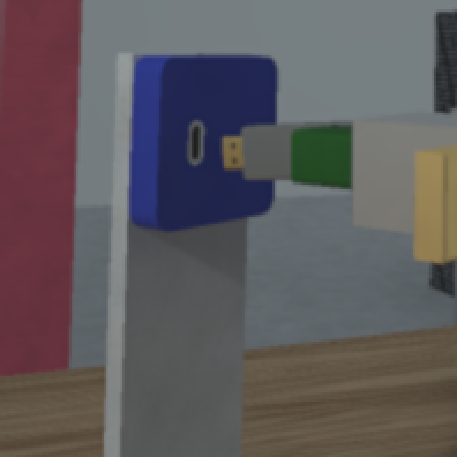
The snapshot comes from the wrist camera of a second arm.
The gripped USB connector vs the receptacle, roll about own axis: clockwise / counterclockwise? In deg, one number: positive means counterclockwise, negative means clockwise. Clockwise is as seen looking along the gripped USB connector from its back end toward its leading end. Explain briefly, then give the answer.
Across its leading end, its midline runs from (224, 136) to (226, 170)
Matched to the receptacle, that would run from (224, 136) to (225, 170)
So it's rolled about 1° counterclockwise
Answer: 1

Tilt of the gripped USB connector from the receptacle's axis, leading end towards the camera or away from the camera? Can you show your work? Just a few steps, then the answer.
Leading end at (225, 153)
10 mm back along its center line: (260, 152)
If it were straight, that would be at (255, 156)
The difference has a component of 5.0 px away from the camera
At about 2.78 px/mm, that's 5.0 / 2.78 = 1.8 mm
Its back end leans asin(1.8 / 10) = 10° that way, so its leading end points towards the camera
Answer: towards

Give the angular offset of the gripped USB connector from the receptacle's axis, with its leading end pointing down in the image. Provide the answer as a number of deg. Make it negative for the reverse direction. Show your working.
Leading end at (225, 153)
10 mm back along its center line: (260, 152)
If it were straight, that would be at (255, 156)
The difference has a component of 5.2 px up in the image
At about 4.24 px/mm, that's 5.2 / 4.24 = 1.2 mm
Its back end leans asin(1.2 / 10) = 7° that way, so its leading end points down in the image
Answer: 7
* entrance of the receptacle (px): (196, 142)
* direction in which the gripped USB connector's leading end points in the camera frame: [-0.91, 0.09, 0.41]

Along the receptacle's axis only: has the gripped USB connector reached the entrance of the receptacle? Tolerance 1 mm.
no
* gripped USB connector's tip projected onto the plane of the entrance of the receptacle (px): (195, 149)
